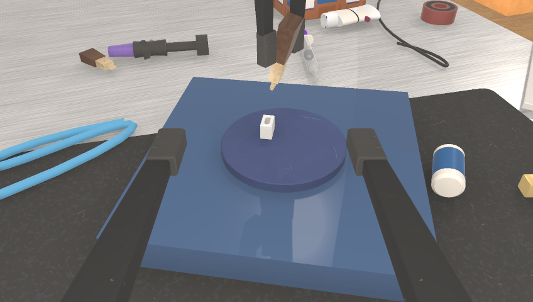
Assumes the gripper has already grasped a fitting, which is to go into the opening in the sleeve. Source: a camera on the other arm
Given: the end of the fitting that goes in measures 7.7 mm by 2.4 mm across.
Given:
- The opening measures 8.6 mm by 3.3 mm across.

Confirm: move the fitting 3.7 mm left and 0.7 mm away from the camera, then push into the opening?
No. Tilt the fitting's tail end 12° left and 10° away from the camera, pivoting on its leading end. Roll it 11° counterclockwise, as seen from its tail end. Then make that move, and slide it straight in.

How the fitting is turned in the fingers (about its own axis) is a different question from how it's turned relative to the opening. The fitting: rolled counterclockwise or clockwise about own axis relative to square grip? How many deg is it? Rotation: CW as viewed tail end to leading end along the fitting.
Unclear from this view: somewhere between 4° clockwise and 33° counterclockwise. A closer look or another angle would help.

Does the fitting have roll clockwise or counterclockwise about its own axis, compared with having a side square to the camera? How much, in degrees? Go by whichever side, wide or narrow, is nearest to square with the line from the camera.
Can't tell exactly from this view: somewhere between 35° clockwise and 2° counterclockwise. I'd look again from closer, or from another side.

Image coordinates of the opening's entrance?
(267, 120)

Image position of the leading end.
(272, 87)

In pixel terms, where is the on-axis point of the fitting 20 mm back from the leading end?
(279, 62)

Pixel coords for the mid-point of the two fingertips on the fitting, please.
(281, 56)

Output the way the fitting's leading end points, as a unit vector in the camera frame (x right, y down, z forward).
[-0.20, 0.65, 0.73]

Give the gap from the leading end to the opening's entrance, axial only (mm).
26.1 mm

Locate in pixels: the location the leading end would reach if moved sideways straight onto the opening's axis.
(267, 86)

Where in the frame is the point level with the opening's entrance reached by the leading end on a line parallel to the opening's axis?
(272, 120)

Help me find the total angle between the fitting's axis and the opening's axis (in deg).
16°
